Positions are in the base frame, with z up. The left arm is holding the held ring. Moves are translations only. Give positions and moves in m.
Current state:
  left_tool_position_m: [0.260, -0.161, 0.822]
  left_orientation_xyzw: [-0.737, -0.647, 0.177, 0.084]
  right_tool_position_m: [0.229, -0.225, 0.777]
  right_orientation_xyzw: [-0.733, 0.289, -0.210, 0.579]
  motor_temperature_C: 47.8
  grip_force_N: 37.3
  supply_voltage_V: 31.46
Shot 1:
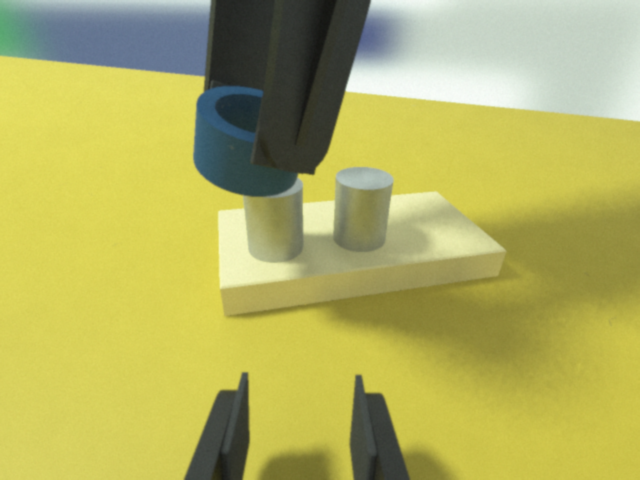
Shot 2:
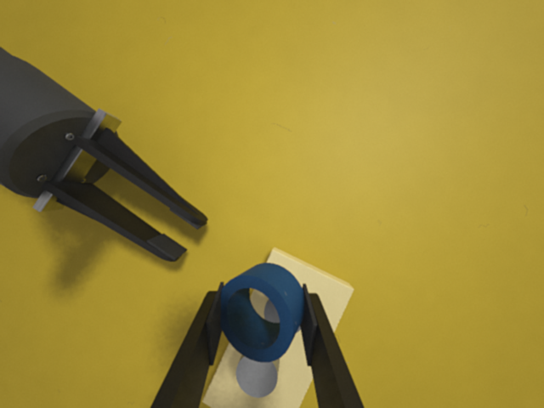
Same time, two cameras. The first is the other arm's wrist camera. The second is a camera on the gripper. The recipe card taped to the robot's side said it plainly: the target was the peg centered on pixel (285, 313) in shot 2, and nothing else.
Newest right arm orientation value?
[-0.733, 0.289, -0.210, 0.579]
